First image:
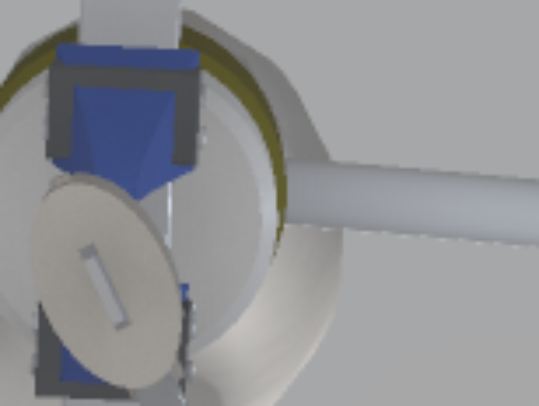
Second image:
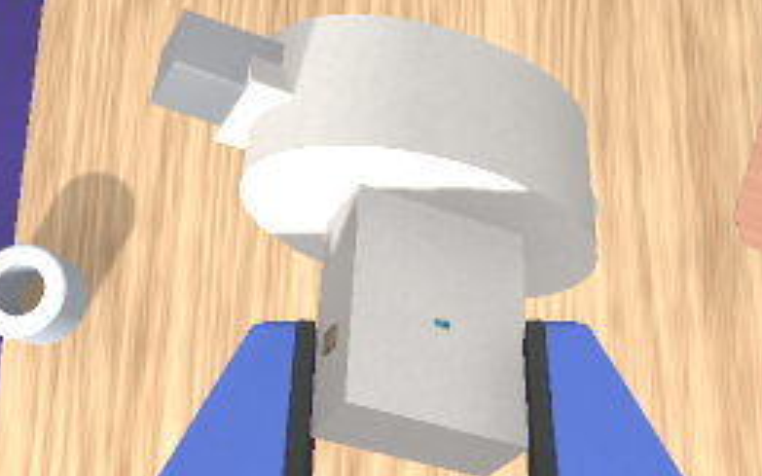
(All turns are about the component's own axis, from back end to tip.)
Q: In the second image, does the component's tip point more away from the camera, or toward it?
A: away
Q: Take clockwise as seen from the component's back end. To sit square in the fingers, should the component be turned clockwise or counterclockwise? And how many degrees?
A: counterclockwise, 28°
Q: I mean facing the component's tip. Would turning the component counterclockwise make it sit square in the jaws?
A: no
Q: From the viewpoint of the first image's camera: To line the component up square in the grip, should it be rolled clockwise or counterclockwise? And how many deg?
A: clockwise, 28°
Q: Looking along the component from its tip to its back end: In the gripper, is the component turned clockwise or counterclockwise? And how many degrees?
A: counterclockwise, 28°
